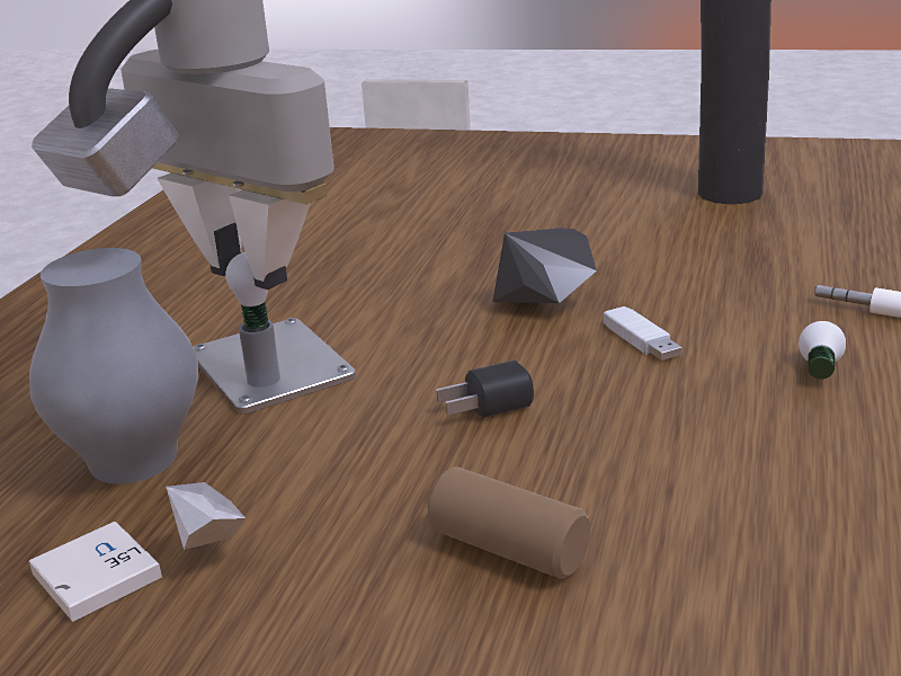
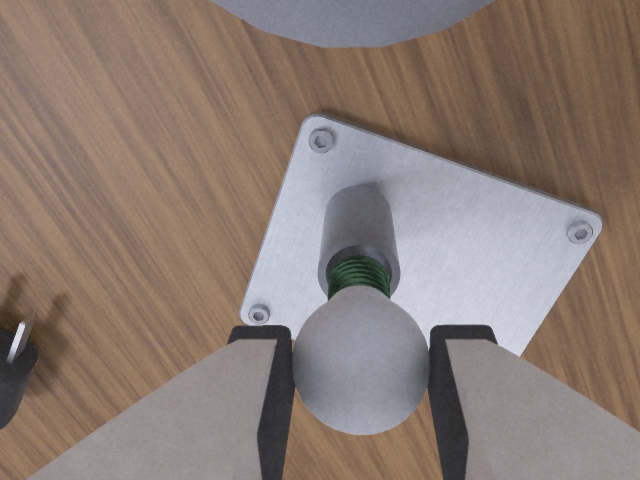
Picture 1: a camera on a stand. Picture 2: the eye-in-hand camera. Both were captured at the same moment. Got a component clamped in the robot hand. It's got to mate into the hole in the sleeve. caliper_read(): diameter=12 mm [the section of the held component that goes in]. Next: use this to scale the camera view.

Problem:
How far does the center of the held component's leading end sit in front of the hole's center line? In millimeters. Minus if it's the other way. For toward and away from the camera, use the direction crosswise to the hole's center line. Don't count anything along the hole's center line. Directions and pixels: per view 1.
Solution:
0

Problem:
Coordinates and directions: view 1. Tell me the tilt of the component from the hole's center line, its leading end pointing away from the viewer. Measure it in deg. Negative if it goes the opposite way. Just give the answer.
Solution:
0

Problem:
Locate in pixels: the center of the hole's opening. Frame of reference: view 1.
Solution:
[255, 326]

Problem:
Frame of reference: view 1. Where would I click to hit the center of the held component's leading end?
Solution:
[256, 323]

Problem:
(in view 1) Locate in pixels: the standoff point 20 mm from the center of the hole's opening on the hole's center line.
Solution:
[250, 288]

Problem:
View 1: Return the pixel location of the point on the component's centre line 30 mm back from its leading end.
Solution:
[247, 266]

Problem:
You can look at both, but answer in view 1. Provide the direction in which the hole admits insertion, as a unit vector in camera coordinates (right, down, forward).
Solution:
[0.06, 0.89, 0.44]

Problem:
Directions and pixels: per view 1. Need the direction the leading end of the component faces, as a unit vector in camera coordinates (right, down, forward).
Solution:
[0.06, 0.90, 0.44]

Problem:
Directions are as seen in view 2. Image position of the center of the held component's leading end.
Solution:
[358, 280]

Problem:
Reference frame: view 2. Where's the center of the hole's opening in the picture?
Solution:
[358, 274]

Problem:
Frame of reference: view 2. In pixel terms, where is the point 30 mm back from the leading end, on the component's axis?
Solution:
[360, 381]

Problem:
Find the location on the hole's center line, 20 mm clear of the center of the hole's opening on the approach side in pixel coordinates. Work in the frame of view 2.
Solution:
[359, 334]

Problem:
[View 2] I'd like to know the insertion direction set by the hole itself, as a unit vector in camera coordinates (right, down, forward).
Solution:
[0.06, -0.44, 0.90]

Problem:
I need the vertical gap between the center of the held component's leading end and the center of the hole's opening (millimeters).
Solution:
1 mm

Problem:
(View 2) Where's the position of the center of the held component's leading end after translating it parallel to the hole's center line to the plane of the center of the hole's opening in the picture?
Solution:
[358, 277]

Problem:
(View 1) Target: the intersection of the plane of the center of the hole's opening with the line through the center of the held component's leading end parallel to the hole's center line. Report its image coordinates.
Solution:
[256, 325]

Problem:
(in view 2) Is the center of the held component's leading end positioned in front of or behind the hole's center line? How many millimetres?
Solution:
behind, 1 mm
